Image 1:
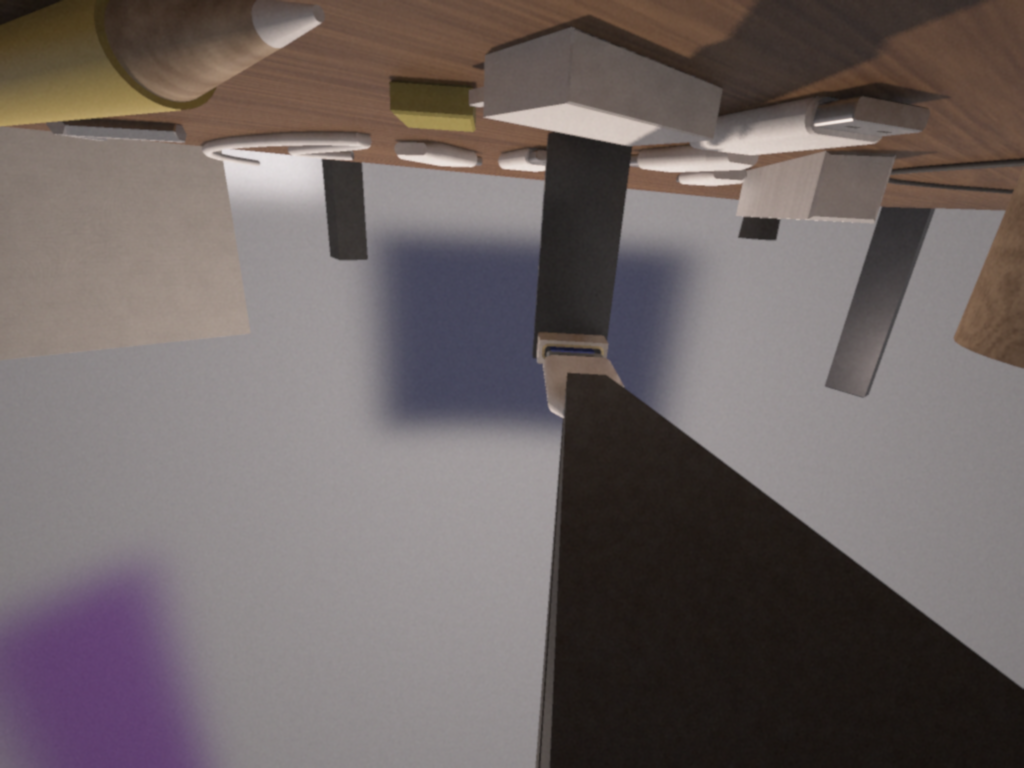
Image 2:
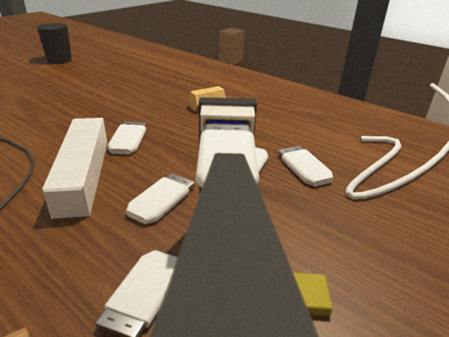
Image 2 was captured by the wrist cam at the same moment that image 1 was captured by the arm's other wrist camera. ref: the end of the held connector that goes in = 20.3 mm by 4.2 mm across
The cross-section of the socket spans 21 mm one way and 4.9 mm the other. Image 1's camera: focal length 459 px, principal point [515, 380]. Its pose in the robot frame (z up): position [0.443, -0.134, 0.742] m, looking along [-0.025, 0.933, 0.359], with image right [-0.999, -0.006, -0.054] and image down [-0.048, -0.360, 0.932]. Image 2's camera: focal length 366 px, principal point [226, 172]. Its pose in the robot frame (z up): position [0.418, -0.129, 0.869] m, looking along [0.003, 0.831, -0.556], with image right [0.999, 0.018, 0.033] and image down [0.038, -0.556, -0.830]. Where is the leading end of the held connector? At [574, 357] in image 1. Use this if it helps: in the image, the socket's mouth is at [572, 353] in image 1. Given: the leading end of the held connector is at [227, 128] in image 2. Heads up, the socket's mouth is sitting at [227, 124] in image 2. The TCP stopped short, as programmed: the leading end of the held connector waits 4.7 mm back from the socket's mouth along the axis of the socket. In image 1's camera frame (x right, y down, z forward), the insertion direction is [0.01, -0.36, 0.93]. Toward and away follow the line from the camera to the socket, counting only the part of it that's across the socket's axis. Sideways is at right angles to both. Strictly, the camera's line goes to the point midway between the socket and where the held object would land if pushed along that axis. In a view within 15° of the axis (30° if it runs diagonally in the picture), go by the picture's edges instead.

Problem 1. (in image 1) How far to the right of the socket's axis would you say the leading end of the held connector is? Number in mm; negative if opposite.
0

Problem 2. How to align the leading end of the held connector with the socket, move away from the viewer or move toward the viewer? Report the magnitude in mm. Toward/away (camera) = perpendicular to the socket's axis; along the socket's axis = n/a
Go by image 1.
0 mm

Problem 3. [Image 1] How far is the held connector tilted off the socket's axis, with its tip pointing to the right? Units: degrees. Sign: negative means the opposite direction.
0
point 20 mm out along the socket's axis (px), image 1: [579, 372]
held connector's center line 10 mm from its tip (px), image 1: [577, 367]
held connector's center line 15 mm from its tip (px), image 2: [227, 144]
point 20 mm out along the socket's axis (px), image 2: [227, 145]
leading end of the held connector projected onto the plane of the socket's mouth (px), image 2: [227, 124]
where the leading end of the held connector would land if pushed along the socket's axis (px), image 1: [573, 353]
